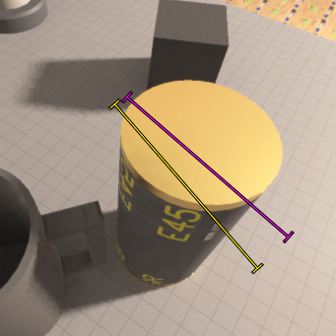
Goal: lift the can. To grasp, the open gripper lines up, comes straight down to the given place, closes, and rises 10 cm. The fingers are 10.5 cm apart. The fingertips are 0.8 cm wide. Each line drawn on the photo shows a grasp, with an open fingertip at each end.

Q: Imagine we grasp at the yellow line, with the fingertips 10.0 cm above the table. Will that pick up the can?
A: Yes
